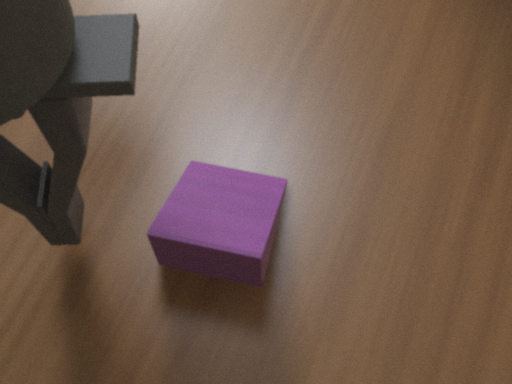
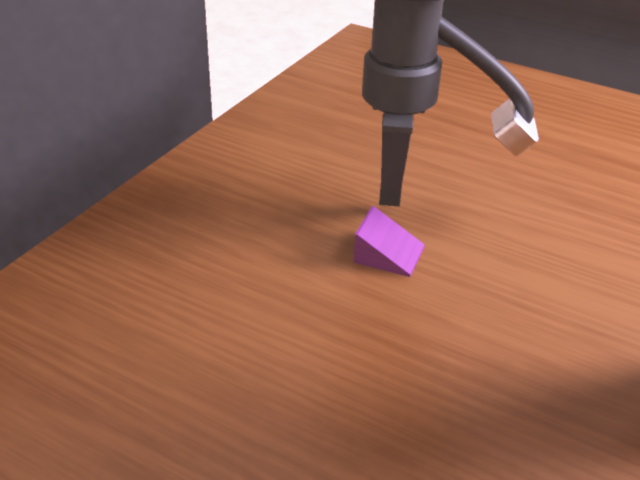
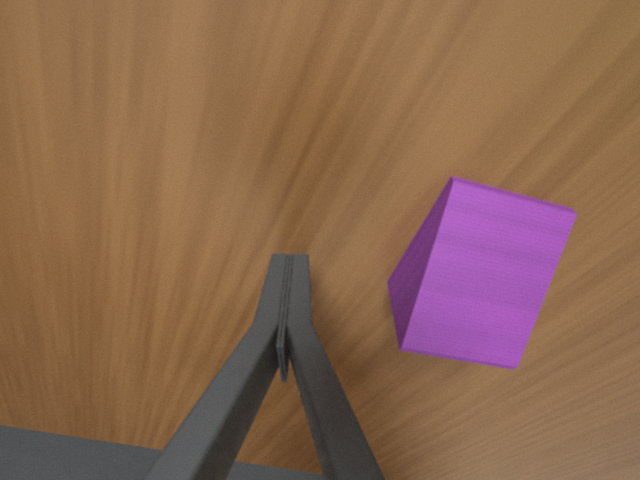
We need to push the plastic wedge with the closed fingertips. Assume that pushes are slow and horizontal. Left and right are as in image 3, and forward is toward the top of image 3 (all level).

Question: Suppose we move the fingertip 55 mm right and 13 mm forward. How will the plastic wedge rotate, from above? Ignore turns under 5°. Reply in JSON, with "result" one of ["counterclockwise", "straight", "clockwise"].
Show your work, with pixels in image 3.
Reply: The push goes from (291, 273) to (464, 247).
In image 3, it goes mostly right.
The center of mass is at (469, 282).
The push's line passes above the center of mass.
Pushing right, above the center of mass, turns it clockwise.
Answer: {"result": "clockwise"}

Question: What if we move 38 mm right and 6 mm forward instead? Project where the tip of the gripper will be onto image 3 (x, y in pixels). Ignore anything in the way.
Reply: (407, 263)

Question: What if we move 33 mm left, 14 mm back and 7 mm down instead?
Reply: (207, 285)
